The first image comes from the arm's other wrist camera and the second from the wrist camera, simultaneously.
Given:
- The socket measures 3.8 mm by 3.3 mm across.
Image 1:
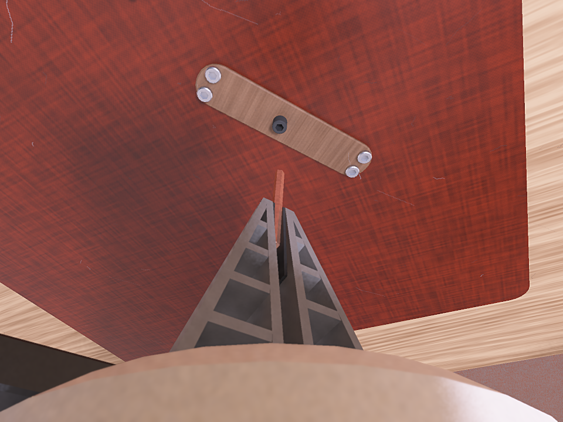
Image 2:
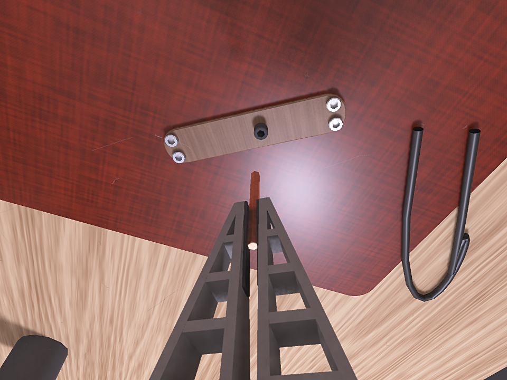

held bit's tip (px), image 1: [279, 172]
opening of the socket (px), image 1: [279, 127]
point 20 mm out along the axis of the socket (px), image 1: [277, 152]
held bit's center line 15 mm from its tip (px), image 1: [277, 198]
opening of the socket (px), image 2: [260, 133]
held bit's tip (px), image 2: [255, 174]
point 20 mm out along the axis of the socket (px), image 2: [260, 156]
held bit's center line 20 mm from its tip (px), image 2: [254, 208]
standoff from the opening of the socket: 33 mm
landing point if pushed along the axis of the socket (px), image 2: [256, 134]
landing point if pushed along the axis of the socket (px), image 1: [283, 129]
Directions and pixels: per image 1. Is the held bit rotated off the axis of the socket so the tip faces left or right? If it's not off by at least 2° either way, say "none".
none
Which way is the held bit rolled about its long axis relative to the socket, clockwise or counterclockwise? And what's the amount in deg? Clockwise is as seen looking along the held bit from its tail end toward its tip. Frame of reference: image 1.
Hard to tell from this view: somewhere between 20.0° clockwise and 13.0° counterclockwise. A closer look or another angle would help.
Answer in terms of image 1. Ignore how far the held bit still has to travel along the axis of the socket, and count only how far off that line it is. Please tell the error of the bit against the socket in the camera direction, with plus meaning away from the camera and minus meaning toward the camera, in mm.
+1 mm
